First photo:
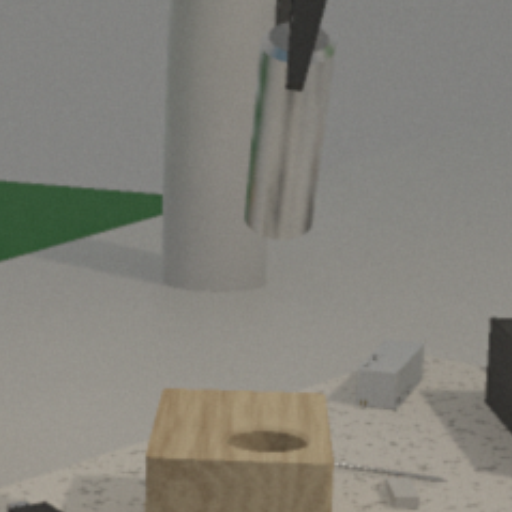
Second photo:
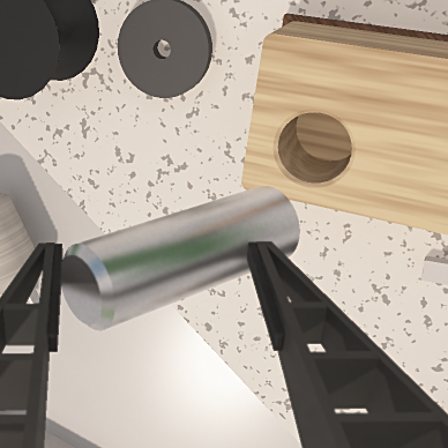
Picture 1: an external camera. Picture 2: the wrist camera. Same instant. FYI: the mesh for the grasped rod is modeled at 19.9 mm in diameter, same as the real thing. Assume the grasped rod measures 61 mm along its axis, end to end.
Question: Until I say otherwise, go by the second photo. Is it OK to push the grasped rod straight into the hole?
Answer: No. Tilt the grasped rod's tail end 28° right, pivoting on its tip. Move the grasped rod 3.6 mm left and 1.5 mm toward the top of the picture. Then guide it straight in.
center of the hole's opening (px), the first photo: (266,438)
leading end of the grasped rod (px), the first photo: (277,223)
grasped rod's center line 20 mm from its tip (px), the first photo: (284,166)
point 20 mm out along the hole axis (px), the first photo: (268,373)
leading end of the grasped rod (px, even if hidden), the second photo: (275,221)
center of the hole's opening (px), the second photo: (313,149)
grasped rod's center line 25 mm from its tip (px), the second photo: (203,246)
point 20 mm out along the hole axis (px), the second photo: (299,166)
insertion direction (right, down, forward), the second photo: [0.44, -0.36, 0.82]
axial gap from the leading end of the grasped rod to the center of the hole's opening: 63.8 mm
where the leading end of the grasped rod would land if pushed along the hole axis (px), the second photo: (324,155)
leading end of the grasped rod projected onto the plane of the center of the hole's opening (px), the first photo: (271,435)
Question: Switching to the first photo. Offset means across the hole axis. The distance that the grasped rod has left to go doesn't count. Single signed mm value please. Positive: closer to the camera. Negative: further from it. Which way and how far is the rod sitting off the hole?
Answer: -3.7
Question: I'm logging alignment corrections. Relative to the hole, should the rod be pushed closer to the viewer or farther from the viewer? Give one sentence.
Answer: It should be pushed closer to the viewer.
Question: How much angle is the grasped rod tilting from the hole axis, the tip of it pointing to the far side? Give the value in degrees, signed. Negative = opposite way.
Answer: +28
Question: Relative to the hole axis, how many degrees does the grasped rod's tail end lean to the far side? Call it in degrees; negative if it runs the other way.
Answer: -28
